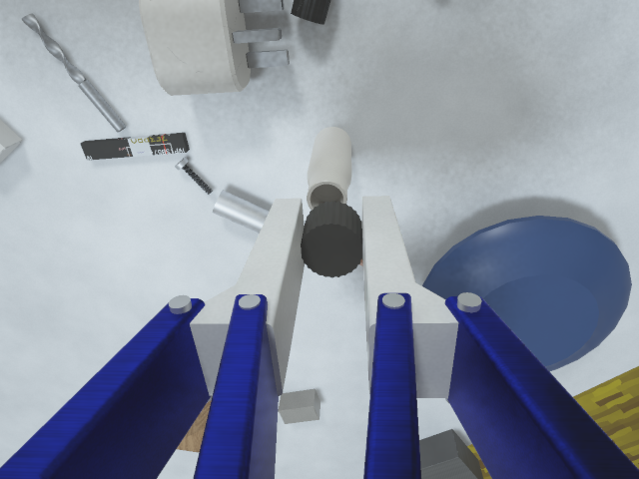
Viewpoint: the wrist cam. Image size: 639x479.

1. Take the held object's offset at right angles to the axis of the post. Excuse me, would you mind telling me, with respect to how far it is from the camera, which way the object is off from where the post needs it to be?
Too far from the camera
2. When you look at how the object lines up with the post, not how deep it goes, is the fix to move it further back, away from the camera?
No
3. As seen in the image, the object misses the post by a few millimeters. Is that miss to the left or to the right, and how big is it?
To the right, 3.3 mm
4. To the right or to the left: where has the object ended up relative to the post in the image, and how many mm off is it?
To the right, 3.3 mm
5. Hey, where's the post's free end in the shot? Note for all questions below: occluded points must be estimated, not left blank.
[326, 199]
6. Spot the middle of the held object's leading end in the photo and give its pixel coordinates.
[333, 227]
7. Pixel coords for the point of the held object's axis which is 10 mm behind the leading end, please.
[332, 241]
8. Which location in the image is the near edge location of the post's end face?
[328, 180]
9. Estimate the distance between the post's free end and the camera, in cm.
16.2 cm
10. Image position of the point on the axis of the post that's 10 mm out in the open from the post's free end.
[325, 211]
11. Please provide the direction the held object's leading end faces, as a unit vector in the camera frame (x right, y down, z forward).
[0.06, -0.50, 0.86]
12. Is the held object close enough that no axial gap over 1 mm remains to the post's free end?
No
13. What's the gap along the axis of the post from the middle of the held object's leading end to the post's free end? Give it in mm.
16.3 mm
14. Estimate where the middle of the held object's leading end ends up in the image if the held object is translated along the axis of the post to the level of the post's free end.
[334, 206]
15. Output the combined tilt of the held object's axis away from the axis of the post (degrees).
0
